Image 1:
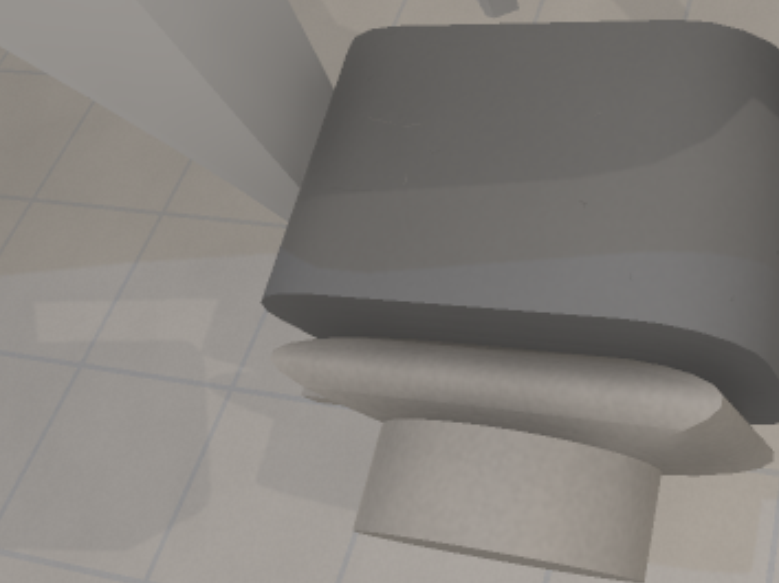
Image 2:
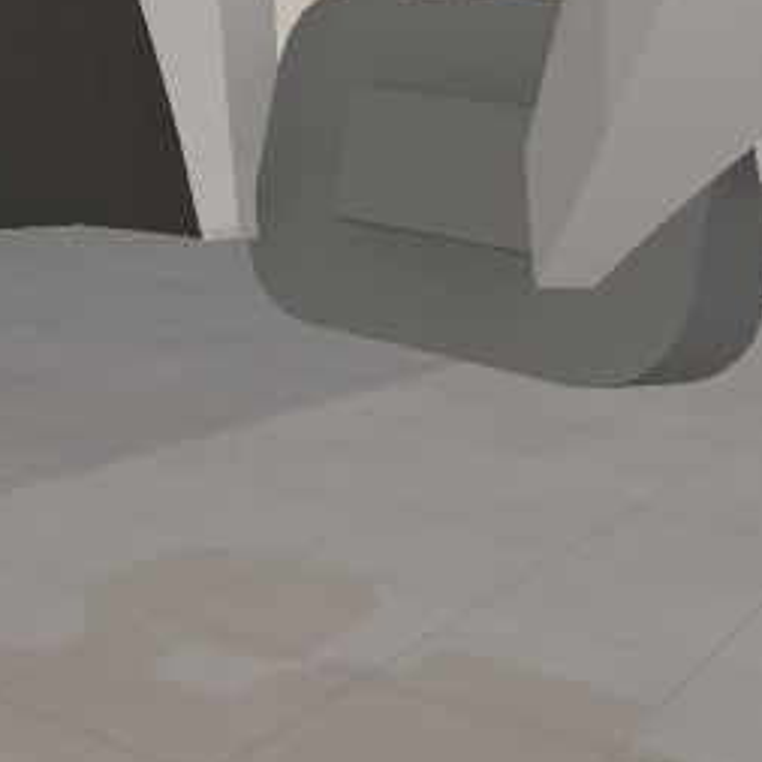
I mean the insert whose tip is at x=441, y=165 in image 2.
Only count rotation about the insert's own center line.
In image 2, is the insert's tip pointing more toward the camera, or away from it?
Toward
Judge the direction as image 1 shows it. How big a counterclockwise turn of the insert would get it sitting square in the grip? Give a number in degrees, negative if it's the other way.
-16
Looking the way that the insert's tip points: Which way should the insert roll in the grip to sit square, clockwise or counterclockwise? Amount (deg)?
Clockwise, 16°
